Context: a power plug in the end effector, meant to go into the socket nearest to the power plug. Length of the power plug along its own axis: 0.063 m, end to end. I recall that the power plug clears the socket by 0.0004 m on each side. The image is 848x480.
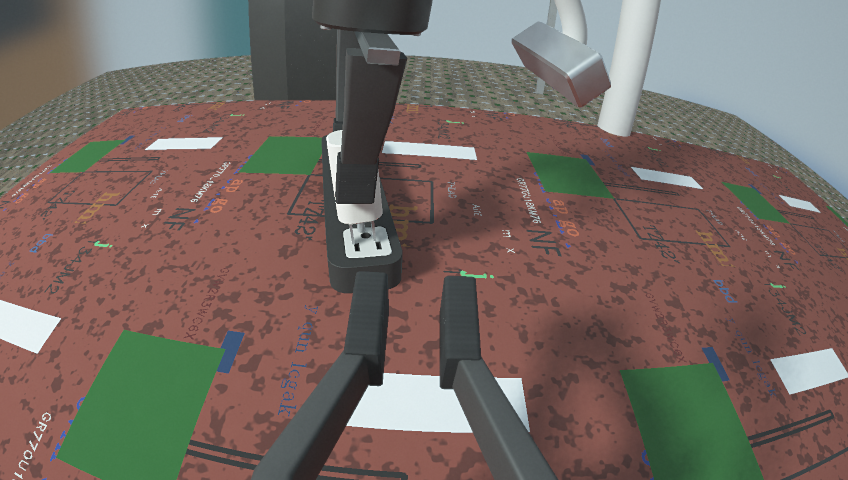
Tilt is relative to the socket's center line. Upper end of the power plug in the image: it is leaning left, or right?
left

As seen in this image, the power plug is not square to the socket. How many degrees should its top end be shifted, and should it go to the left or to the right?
6 degrees, to the right

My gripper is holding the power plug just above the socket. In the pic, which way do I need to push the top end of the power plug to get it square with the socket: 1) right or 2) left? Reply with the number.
1

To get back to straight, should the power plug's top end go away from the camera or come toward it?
Toward

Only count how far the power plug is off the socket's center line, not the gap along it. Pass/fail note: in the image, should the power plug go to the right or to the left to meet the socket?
To the right

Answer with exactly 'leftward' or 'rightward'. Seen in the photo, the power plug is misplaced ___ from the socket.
leftward

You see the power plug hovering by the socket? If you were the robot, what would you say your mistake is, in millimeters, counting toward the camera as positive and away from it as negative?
-4.0 mm

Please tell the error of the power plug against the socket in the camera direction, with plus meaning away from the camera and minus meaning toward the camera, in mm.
+4.0 mm
